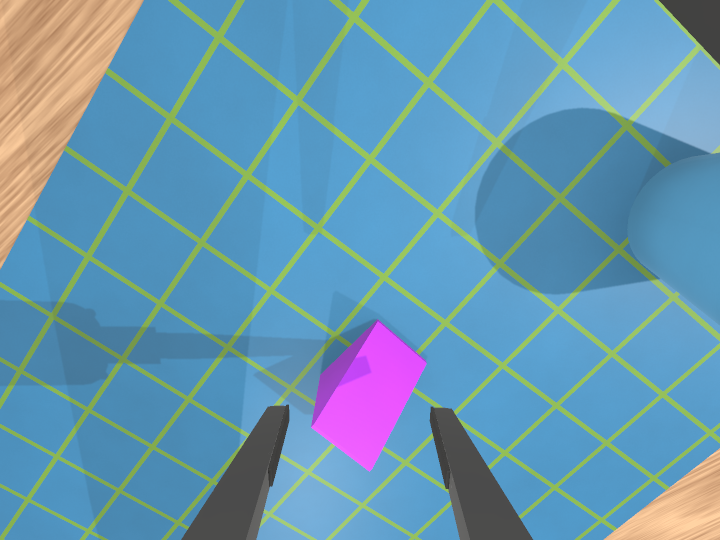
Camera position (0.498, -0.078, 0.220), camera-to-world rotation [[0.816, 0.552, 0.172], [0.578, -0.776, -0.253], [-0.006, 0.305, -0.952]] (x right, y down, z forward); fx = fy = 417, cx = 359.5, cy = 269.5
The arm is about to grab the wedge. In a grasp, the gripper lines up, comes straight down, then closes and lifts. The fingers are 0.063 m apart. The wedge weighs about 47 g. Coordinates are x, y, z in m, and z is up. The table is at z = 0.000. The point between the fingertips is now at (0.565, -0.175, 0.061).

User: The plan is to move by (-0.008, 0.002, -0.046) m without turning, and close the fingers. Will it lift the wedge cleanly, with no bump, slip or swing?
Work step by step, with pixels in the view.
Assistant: Open fingertips: (292, 348) and (407, 350)
Their height above the table: 0.015 m
Way in: clear.
The fingers overlap it by 0.007 m from their tips.
They meet a corner or a slope.
That's too steep for friction to hold.
Answer: No

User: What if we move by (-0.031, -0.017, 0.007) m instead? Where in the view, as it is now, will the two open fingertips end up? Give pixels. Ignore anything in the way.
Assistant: (204, 414) and (351, 416)

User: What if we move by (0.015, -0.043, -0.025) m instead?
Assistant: (278, 451) and (395, 453)

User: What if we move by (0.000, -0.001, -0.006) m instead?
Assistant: (291, 404) and (427, 405)

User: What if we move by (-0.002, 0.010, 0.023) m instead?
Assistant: (289, 429) and (451, 430)
